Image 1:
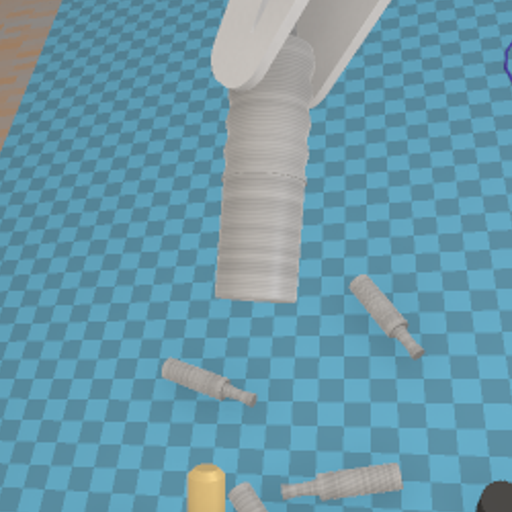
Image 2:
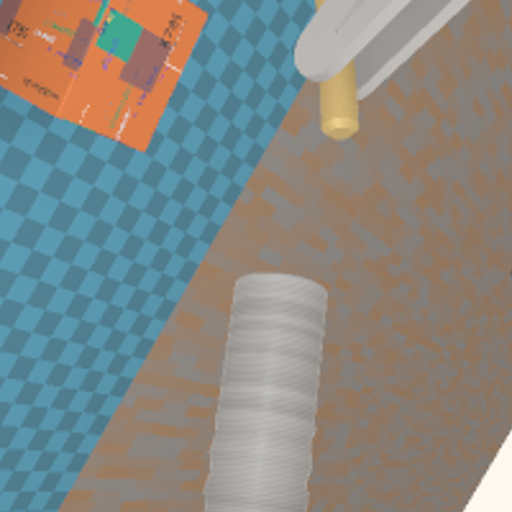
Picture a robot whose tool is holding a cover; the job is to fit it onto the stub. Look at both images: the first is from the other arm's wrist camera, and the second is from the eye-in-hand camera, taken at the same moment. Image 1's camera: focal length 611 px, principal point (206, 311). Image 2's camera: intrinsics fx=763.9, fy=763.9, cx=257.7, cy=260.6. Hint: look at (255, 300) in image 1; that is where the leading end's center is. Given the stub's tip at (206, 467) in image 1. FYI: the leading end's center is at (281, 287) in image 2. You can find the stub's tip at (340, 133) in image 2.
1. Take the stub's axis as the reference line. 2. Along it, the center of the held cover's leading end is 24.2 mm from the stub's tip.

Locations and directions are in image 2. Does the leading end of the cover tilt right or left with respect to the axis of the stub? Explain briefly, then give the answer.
Leading end at (281, 287)
20 mm back along its center line: (263, 438)
If it were straight, that would be at (285, 438)
The difference has a component of 22.0 px left
At about 7.98 px/mm, that's 22.0 / 7.98 = 2.8 mm
Its back end leans asin(2.8 / 20) = 8° that way, so its leading end points right
So: right

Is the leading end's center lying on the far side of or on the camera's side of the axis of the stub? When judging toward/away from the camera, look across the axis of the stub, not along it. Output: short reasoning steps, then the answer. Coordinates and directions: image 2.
Image 2: leading end at (281, 287), stub at (340, 133)
Image 1: leading end at (255, 300), stub at (206, 467)
Let g be the gap along the axis, d the offset away from image 2's camera, and s the offset to the right in image 2
s ≈ -9.1 mm
In image 2 it looks 19.7 mm out along the axis: 0.86 g + 0.5 d + 0.02 s = 19.7
In image 1 it looks 7.4 mm across the axis (right is positive): -0.77 d - 0.64 s = 7.4
Solving: g = 24.3 mm, d = -2.0 mm
So: camera's side
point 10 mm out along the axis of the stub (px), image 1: (206, 401)
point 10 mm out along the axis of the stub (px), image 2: (344, 195)
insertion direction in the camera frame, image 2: [-0.01, -0.93, 0.36]
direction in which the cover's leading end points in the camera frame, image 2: [0.12, -0.94, 0.33]
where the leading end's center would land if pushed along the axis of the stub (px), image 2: (277, 130)
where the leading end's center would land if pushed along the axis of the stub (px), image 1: (253, 454)
